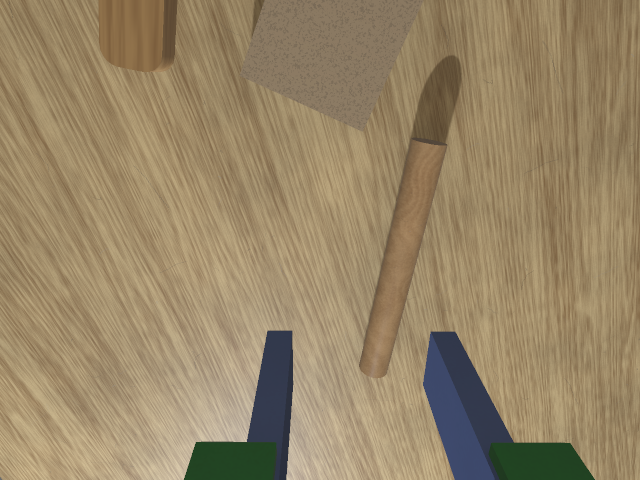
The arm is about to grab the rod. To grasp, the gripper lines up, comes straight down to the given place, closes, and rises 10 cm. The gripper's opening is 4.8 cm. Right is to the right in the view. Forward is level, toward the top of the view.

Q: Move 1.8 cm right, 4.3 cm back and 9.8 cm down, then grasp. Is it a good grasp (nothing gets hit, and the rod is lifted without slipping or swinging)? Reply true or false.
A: true

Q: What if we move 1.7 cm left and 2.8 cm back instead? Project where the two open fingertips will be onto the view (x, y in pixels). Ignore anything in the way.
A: (250, 416) and (375, 416)

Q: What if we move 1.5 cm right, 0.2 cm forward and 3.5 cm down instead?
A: (331, 301) and (441, 301)
